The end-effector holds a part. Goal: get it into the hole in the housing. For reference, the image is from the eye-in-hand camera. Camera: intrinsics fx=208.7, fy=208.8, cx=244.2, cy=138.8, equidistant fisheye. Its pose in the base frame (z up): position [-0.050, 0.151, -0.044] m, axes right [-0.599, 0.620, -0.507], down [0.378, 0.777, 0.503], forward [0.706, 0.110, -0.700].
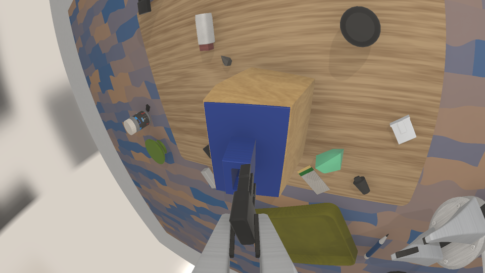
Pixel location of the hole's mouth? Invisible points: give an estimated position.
(236, 180)
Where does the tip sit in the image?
(248, 175)
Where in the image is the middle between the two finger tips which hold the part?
(244, 215)
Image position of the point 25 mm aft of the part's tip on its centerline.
(246, 198)
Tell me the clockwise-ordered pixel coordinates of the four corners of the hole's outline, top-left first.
(230, 168), (241, 169), (242, 191), (232, 189)
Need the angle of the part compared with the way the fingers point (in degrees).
4.5
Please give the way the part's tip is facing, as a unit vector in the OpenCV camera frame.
[0.08, -0.52, 0.85]
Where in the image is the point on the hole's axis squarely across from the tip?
(236, 181)
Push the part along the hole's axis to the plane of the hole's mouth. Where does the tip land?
(249, 174)
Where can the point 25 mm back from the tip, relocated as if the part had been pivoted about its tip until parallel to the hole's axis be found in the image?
(243, 200)
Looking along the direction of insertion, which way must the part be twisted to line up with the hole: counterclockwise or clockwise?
clockwise
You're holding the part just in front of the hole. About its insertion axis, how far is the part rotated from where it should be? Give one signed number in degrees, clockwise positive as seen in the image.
-12.8°
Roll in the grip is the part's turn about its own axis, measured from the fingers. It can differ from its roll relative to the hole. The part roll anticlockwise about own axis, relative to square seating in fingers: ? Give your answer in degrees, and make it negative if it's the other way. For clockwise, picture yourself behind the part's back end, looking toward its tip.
13.1
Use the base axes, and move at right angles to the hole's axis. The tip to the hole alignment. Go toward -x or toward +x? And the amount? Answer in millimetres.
12.8 mm +x
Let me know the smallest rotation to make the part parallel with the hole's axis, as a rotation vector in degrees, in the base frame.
[1, 6, -1]
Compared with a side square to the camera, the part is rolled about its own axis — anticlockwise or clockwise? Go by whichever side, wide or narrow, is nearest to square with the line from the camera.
Anticlockwise
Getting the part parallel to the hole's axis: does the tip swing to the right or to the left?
Right
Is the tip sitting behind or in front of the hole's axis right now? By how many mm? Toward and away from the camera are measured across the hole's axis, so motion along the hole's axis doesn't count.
10.4 mm in front
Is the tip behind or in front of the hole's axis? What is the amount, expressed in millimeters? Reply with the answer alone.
10.4 mm in front
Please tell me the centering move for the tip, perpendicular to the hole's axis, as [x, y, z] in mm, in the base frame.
[12.8, -0.6, 3.6]
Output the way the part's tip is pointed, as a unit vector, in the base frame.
[0.36, -0.26, -0.90]
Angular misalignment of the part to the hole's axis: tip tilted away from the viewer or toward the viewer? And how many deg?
4.8° away
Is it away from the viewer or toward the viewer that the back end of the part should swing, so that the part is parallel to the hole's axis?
Away
